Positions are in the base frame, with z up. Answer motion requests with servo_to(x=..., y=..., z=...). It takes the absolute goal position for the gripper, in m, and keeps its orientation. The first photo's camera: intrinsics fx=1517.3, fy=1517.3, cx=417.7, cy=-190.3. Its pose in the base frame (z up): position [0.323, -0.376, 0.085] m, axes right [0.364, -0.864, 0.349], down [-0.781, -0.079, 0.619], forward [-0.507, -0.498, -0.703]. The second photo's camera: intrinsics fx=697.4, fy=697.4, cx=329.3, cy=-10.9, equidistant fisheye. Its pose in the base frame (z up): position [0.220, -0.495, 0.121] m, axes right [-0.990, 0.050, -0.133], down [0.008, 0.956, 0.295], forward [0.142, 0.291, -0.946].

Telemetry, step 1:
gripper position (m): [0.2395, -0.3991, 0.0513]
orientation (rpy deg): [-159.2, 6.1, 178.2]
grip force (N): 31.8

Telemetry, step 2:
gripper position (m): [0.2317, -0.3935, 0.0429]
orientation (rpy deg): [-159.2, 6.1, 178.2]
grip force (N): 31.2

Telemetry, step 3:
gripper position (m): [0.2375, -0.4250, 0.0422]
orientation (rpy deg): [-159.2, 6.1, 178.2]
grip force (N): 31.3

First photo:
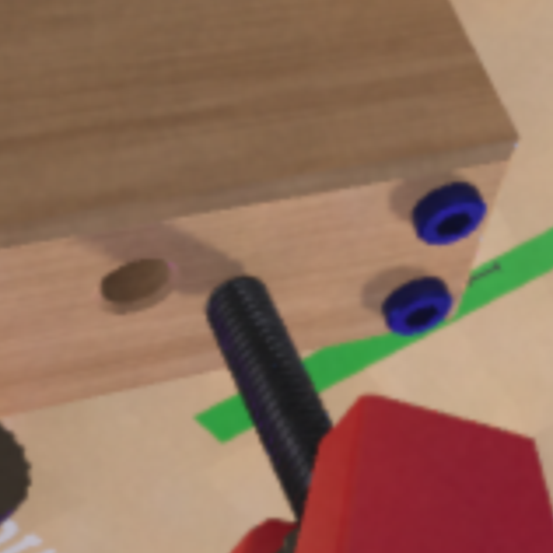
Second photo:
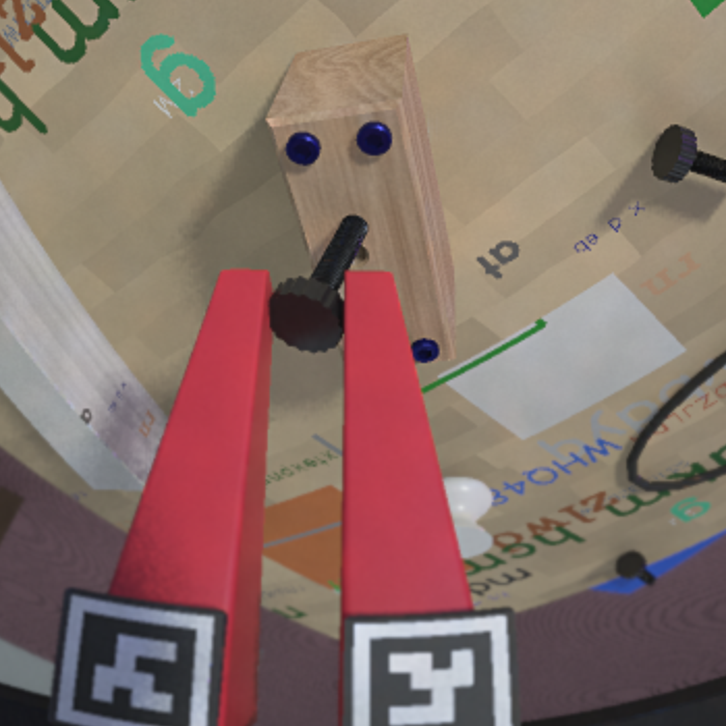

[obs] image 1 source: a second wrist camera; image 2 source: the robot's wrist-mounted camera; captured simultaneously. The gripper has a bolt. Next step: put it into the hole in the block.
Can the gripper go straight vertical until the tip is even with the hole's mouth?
servo_to(x=0.2375, y=-0.4250, z=0.0411)
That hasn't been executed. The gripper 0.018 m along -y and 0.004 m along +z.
servo_to(x=0.2375, y=-0.4430, z=0.0462)
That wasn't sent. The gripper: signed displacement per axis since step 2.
[0.0058, -0.0315, -0.0007]
